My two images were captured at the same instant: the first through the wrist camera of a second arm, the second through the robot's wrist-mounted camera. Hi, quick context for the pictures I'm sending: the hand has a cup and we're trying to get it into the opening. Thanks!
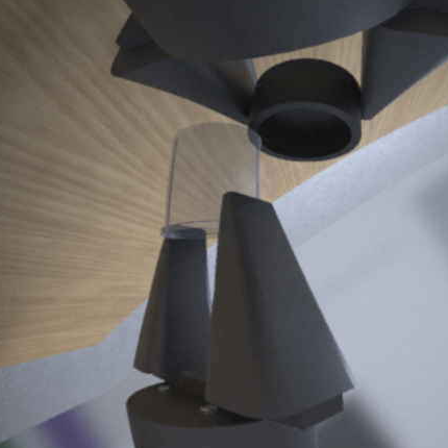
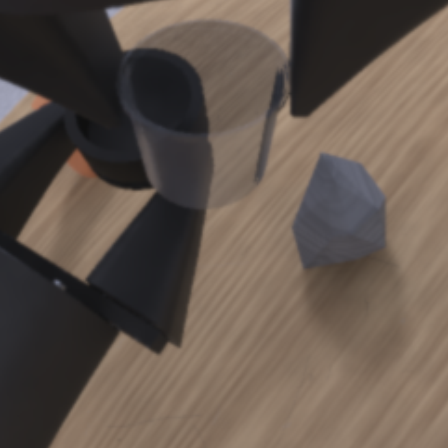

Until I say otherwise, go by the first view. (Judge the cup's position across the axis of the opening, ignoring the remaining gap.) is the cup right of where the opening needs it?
no

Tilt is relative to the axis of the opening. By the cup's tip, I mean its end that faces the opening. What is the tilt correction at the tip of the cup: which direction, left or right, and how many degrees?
Right, 4°

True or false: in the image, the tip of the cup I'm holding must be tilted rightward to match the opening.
True

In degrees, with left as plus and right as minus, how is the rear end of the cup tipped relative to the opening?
-4°

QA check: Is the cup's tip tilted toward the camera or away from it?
The tip is tilted 8° toward the camera.

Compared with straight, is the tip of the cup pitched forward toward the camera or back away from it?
The tip is pitched forward toward the camera.

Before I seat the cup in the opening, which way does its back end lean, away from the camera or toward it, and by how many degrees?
Away from the camera, by 8 degrees.
